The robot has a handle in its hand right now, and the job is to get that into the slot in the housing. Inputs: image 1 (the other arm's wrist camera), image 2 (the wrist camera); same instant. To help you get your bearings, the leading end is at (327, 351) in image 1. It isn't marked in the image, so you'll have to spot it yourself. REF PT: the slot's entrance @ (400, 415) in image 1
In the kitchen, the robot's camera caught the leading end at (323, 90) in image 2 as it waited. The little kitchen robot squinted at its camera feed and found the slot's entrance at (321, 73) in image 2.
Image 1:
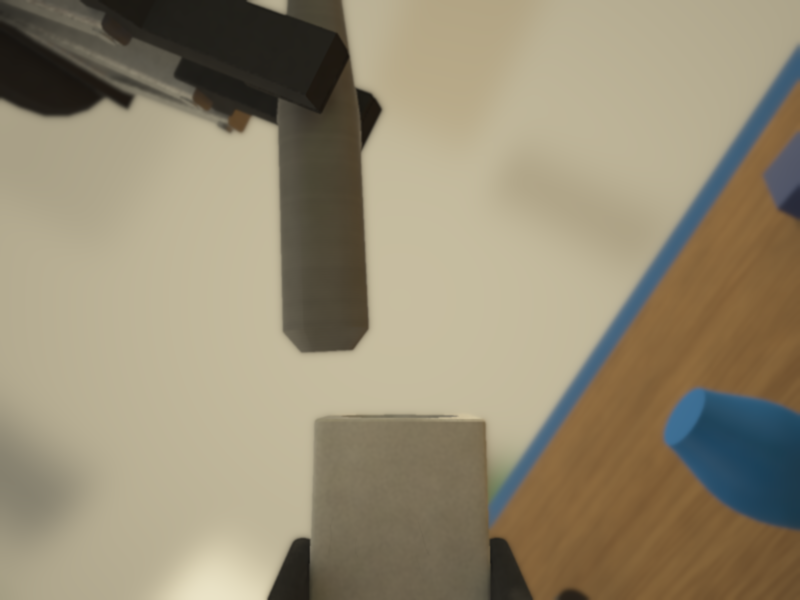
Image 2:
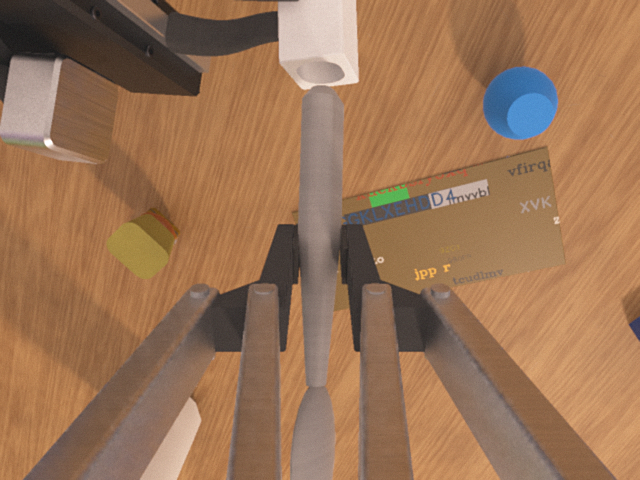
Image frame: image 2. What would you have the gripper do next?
Tilt the handle's tail end 3.1° to the right and 2.4° further from the camera, pivoting on its leading end. Twist it 10.4° clockwise, as seen from its tail end. Shift the handle 14.2 mm further from the camera. Then push it straight in.
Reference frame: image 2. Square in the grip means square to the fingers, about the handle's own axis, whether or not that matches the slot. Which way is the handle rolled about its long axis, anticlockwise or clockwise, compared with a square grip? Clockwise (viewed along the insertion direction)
anticlockwise
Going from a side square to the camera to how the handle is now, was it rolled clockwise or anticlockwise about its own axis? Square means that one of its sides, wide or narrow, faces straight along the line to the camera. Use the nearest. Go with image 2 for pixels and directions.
anticlockwise
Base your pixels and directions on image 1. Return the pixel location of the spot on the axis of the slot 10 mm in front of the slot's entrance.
(400, 358)
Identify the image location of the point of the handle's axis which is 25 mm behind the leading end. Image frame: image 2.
(321, 166)
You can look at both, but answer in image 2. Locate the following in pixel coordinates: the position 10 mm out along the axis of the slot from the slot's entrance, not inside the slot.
(321, 101)
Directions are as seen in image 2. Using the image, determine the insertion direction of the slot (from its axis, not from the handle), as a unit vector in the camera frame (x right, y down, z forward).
[-0.03, -1.00, 0.08]
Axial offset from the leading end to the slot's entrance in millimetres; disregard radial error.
11.5 mm
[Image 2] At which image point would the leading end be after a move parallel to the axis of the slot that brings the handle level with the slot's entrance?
(322, 56)
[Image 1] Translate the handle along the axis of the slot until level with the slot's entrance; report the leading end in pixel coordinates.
(325, 415)
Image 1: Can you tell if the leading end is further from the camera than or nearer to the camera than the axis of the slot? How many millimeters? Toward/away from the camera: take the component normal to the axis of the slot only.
5.1 mm further
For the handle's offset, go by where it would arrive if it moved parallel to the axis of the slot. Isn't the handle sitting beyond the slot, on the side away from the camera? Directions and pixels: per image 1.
Yes
